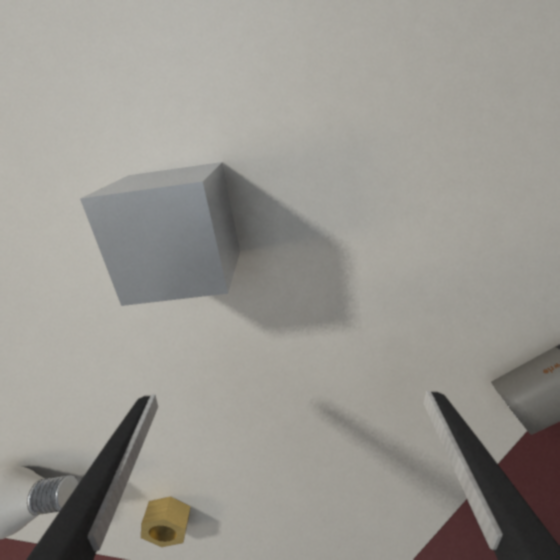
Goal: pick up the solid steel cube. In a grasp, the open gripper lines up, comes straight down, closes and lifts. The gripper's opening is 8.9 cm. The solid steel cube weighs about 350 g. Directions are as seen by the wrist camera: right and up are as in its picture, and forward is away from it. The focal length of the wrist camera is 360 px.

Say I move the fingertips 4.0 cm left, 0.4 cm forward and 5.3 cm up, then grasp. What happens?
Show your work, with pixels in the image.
Open fingertips: (46, 243) and (303, 237)
Their height above the table: 2.0 cm
Way in: clear.
The fingers overlap it by 1.6 cm from their tips.
Width at the pads: 3.5 cm
Once gripped, the pads press on it about 5° from head-on.
Weight: about 350 g
Center of mass: (174, 230), 0.3 cm horizontally from the middle of where it's gripped
The pads can hold that.
Answer: It's held firmly, and lifts cleanly.

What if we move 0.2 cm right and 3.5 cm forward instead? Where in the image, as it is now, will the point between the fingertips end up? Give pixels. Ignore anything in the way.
(293, 371)

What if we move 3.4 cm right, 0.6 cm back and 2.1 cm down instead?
(399, 471)

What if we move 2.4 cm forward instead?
(288, 378)
